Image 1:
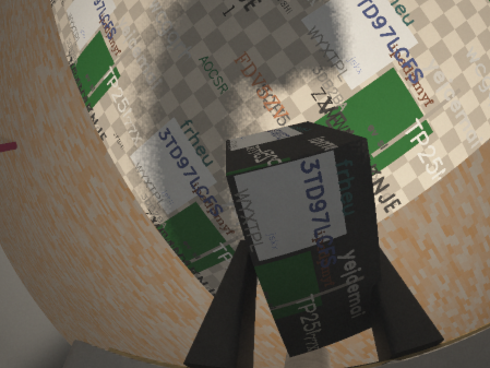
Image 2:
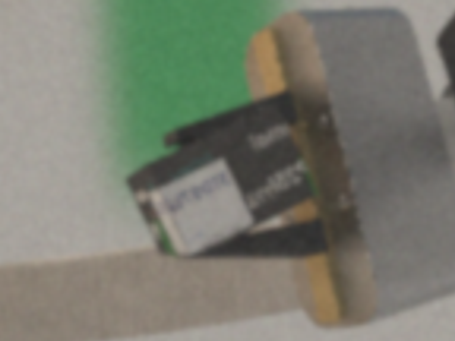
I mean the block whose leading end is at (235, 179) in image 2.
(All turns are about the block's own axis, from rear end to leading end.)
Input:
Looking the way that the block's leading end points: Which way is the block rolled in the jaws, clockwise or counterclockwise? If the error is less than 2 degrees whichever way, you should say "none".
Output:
Clockwise

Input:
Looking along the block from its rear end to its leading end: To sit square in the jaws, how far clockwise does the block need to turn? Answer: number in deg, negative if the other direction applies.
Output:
-14

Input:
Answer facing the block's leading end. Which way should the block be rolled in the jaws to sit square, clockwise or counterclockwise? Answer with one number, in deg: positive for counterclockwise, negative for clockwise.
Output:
-14

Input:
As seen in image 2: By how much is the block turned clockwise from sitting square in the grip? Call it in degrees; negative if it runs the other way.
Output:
-14

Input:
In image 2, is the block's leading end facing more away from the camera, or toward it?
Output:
Toward
